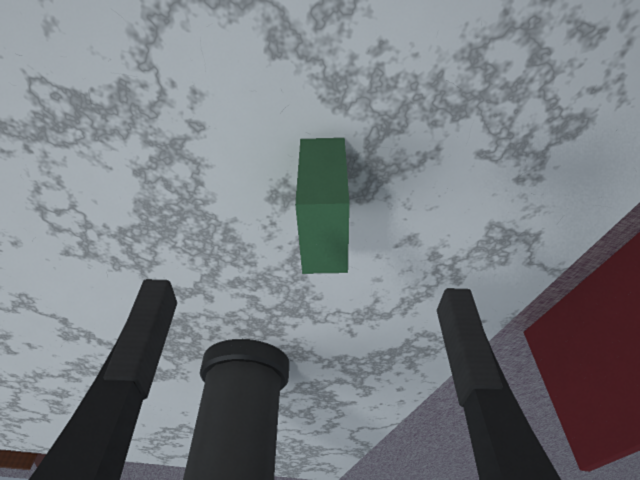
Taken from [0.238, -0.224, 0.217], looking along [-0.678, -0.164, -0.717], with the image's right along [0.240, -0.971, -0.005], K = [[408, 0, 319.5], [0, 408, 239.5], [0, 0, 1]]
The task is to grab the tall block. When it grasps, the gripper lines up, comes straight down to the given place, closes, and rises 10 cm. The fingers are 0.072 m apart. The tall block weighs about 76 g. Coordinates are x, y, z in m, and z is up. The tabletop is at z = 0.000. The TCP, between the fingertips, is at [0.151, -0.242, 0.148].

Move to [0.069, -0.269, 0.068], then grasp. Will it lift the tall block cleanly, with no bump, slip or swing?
No
